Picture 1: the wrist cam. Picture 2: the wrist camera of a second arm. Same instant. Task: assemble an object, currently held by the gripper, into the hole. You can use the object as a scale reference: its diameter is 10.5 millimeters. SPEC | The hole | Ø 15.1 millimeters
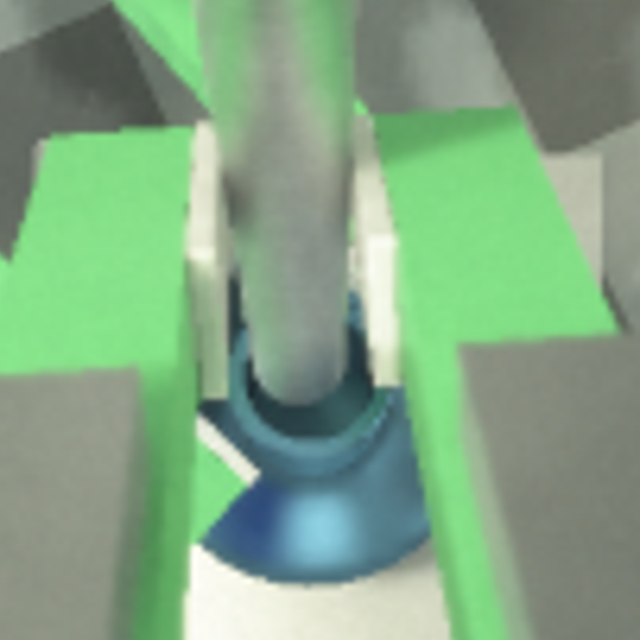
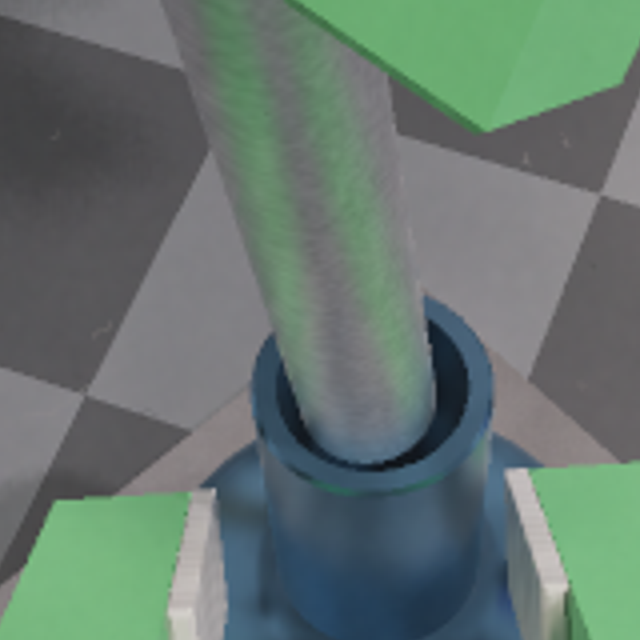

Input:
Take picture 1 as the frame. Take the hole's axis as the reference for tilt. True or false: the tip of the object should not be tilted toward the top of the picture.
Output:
False
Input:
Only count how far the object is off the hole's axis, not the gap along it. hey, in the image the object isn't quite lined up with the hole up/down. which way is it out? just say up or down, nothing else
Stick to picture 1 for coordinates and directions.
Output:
up
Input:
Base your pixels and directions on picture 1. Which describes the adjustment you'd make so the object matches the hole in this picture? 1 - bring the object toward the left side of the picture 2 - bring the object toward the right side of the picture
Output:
2
